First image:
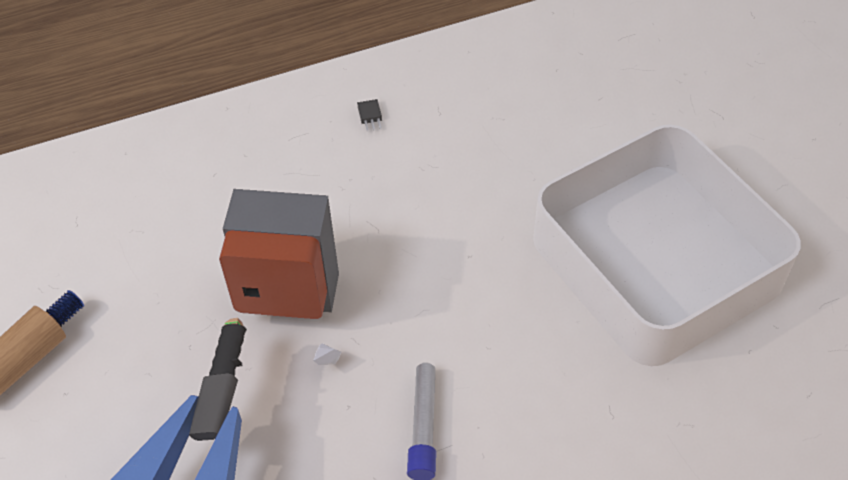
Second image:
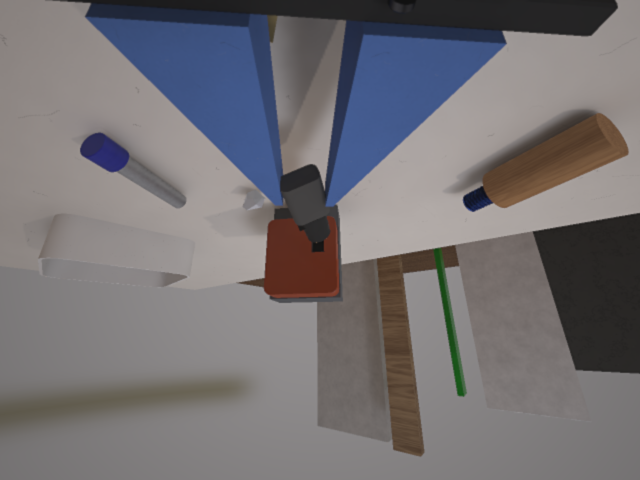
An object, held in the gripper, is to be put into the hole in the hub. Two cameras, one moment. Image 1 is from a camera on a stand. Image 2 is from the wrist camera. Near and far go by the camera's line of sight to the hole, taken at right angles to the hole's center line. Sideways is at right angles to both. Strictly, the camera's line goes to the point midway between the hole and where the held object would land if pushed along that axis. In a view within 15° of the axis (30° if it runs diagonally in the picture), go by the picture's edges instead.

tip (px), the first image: (236, 320)
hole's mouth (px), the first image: (251, 292)
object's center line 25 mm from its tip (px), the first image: (227, 354)
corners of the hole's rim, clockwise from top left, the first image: (242, 287), (257, 288), (260, 297), (244, 296)
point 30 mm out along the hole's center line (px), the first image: (241, 332)
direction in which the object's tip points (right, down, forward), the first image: [0.12, -0.79, 0.59]
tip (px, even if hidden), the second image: (319, 236)
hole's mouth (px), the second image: (317, 245)
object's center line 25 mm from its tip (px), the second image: (315, 223)
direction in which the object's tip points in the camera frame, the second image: [0.12, 0.34, 0.93]
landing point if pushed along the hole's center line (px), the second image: (323, 245)
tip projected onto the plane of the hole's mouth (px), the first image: (243, 291)

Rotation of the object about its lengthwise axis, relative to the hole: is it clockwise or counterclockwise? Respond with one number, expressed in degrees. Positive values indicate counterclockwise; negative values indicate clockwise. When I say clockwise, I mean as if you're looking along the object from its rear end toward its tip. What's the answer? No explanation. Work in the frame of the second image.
22

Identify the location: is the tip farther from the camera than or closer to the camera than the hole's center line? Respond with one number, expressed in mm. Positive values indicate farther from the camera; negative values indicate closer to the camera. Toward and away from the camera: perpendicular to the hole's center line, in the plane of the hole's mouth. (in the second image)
-2

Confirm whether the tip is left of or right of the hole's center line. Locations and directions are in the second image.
right

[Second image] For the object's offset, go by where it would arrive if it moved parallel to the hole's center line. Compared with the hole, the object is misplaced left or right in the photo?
Right

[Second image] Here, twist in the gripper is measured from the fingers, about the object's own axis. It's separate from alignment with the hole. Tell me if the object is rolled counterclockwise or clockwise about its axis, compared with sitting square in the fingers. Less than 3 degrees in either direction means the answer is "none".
counterclockwise

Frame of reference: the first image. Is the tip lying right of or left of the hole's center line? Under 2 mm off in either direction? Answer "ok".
left
